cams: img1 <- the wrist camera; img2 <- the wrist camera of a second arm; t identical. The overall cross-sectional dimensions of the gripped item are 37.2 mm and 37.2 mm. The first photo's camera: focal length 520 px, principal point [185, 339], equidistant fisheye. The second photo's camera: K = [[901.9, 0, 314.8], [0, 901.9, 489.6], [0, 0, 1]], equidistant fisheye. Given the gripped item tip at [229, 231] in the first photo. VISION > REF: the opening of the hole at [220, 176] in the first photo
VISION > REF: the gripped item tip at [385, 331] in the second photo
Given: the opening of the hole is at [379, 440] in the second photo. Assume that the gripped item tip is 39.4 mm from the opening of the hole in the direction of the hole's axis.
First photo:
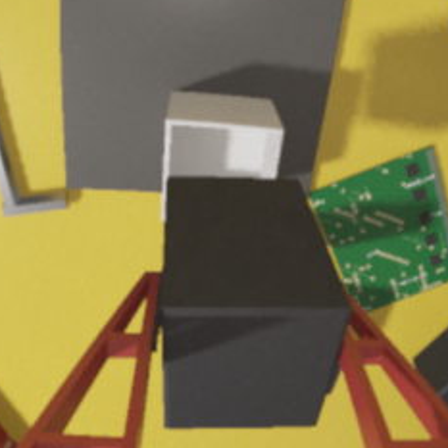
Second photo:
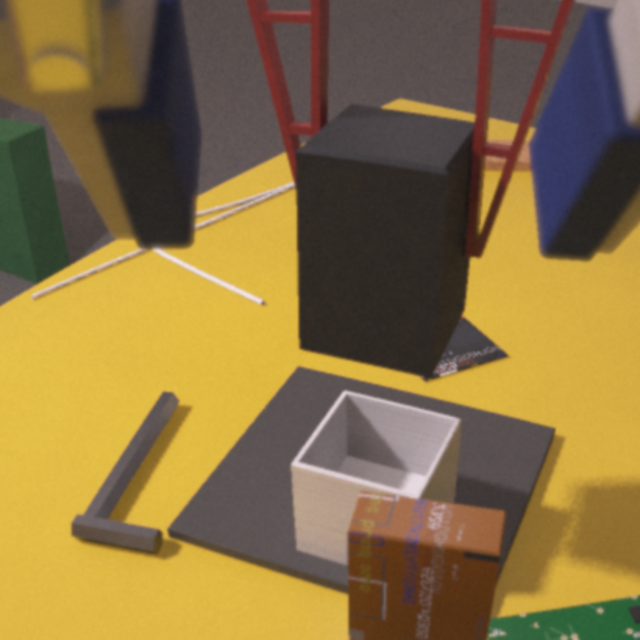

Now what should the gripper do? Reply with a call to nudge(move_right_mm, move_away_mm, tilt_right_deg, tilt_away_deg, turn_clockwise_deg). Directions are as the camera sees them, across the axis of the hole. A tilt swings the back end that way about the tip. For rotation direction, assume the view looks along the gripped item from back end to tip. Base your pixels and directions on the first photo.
nudge(-1.3, 0.3, -2, 0, 3)
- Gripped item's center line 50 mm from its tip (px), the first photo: [246, 348]
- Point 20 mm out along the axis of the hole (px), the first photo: [222, 201]
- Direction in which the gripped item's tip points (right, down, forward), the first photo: [-0.01, -0.68, 0.73]
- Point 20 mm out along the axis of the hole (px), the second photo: [379, 387]
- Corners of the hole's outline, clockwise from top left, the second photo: [346, 393], [455, 420], [416, 494], [297, 462]
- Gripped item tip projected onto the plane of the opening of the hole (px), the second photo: [383, 440]
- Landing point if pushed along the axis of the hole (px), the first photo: [223, 175]
